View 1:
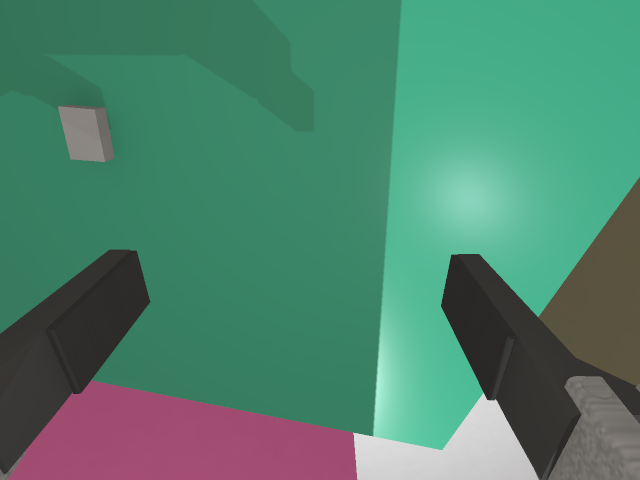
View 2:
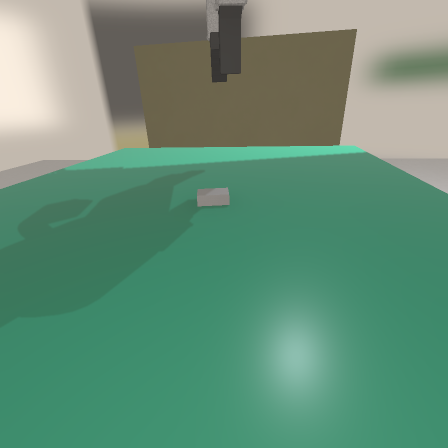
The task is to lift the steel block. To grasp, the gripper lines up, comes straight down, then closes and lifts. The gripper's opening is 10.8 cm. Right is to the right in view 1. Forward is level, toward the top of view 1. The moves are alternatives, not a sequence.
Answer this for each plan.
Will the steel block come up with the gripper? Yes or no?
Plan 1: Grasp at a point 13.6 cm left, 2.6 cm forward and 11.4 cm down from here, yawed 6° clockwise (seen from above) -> Yes
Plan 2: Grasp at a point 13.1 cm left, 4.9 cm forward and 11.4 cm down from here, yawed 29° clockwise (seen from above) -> Yes
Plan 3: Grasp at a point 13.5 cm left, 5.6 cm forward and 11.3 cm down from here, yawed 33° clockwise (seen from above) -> No
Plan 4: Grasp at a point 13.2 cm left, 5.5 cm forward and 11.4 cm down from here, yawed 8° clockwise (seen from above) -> Yes
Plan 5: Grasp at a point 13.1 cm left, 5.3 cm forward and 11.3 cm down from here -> Yes
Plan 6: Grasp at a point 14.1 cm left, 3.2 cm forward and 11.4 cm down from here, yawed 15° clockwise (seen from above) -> Yes
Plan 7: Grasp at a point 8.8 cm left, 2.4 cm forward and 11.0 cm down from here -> No
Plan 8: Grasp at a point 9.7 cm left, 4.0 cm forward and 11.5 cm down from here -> Yes
